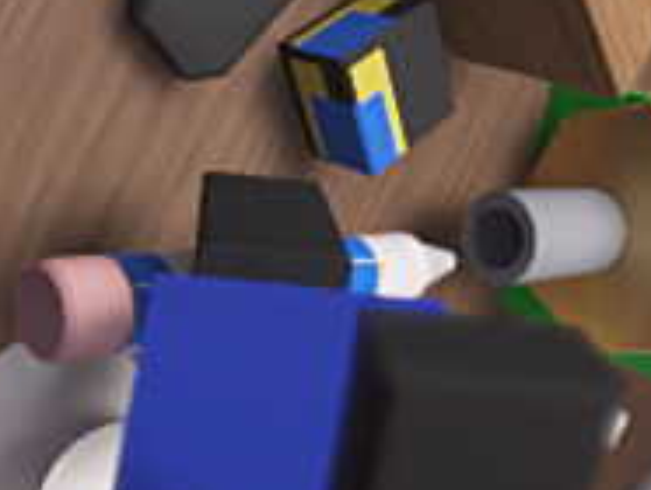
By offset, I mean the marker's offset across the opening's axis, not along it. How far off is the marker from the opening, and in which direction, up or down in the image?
4.3 mm down
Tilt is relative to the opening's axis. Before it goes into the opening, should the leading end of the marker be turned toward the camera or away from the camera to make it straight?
toward
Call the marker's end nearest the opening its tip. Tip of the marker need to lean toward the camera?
Yes
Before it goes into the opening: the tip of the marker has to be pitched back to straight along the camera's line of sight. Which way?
Toward the lens
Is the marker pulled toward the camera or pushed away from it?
pushed
